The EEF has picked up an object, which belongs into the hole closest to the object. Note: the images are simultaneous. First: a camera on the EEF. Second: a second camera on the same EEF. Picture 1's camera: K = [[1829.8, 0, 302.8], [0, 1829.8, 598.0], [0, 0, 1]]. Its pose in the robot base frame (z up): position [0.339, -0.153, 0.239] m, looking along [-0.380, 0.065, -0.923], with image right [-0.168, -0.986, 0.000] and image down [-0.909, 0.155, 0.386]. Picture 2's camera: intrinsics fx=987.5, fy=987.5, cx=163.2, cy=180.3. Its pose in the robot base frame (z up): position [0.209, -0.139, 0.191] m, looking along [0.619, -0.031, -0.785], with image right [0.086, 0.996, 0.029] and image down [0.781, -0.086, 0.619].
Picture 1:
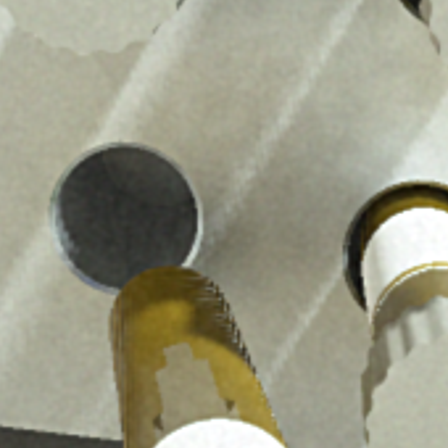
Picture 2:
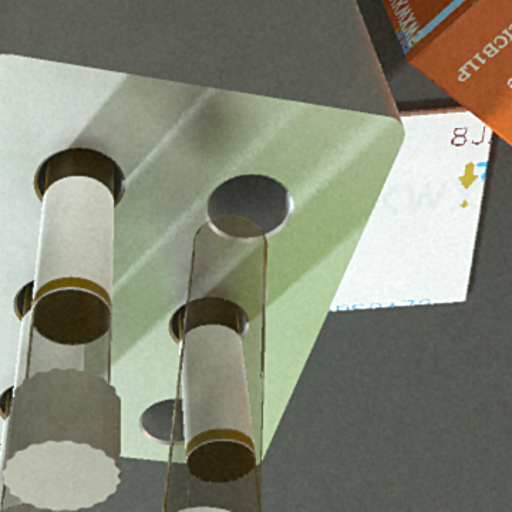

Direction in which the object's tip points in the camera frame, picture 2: [0.10, -0.62, 0.78]
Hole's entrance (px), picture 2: (248, 209)
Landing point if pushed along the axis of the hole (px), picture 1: (180, 285)

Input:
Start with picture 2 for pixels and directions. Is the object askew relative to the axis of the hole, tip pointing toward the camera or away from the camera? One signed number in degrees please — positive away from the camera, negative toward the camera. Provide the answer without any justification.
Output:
+1
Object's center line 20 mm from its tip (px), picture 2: (223, 345)
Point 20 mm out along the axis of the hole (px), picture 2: (262, 299)
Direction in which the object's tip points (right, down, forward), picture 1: [-0.13, -0.37, 0.92]

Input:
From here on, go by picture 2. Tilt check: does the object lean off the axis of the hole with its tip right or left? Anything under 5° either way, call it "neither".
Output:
Right

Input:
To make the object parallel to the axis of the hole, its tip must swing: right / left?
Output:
Left
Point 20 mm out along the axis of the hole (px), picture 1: (104, 268)

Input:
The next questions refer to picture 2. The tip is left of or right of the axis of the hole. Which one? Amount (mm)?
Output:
3 mm left

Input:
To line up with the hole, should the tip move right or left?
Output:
Right
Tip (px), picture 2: (230, 240)
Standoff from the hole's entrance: 15 mm
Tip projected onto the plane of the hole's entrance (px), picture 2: (223, 177)
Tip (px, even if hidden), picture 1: (170, 324)
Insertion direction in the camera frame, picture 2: [-0.03, -0.62, 0.79]
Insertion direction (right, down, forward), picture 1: [0.00, -0.39, 0.92]
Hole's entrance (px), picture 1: (126, 220)

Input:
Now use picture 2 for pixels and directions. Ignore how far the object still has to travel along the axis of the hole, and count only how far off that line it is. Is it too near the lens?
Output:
Yes

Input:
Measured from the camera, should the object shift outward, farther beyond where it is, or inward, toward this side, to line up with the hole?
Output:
Outward
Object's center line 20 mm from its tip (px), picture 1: (186, 386)
